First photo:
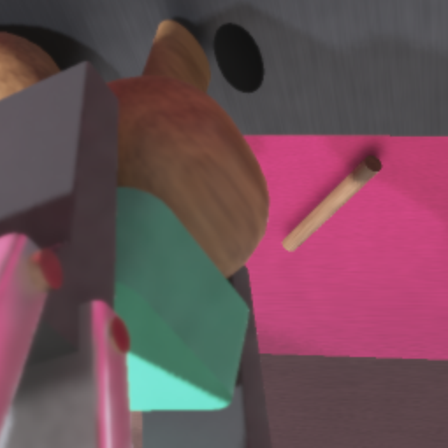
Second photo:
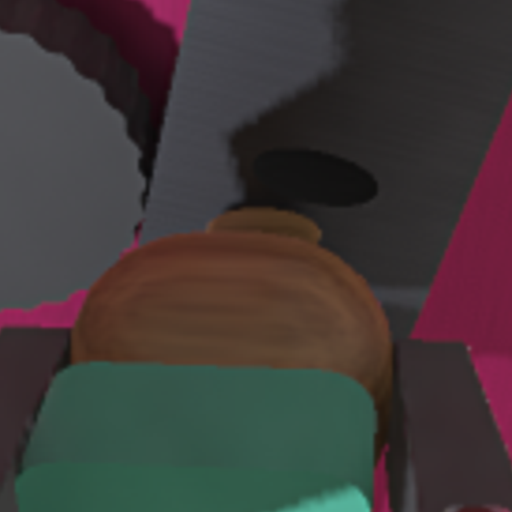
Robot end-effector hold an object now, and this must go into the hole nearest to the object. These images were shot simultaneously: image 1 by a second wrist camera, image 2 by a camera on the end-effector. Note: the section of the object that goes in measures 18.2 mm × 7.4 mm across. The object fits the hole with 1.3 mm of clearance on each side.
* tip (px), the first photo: [186, 50]
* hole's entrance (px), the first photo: [239, 59]
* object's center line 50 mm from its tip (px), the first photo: [124, 245]
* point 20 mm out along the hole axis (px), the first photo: [220, 133]
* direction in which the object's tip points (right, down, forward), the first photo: [0.26, -0.78, 0.57]
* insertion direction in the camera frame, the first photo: [0.26, -0.82, 0.51]
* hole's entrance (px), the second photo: [315, 177]
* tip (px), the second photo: [263, 227]
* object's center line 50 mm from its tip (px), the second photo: [222, 447]
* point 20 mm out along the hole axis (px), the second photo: [314, 253]
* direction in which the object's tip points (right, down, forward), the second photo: [0.05, -0.60, 0.80]
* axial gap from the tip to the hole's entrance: 3 mm
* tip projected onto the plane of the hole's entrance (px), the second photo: [264, 215]
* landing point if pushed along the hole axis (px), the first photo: [189, 39]
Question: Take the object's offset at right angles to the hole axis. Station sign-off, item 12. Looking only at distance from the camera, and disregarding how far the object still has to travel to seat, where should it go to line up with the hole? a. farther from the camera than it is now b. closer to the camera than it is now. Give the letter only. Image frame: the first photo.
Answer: a
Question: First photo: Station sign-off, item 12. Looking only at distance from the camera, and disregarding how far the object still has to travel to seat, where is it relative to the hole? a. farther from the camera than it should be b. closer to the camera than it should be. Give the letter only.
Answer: b
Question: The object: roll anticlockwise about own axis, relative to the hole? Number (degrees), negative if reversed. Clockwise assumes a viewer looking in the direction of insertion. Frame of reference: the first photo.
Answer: 16
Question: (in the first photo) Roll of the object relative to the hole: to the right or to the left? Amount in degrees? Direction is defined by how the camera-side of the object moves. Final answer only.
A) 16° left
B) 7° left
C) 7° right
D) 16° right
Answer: A
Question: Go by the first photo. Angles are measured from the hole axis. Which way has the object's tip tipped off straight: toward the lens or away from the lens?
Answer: Away from the lens, by 4°.
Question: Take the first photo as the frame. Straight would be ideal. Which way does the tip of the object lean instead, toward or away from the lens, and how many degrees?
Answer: Away from the lens, 4°
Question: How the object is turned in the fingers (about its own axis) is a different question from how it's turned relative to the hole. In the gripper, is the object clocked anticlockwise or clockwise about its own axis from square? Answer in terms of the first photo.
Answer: anticlockwise
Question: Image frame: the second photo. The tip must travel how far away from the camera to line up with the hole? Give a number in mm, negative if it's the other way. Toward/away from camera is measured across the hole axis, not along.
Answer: -8
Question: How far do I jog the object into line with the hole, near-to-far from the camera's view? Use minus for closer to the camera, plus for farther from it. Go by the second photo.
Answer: -8 mm
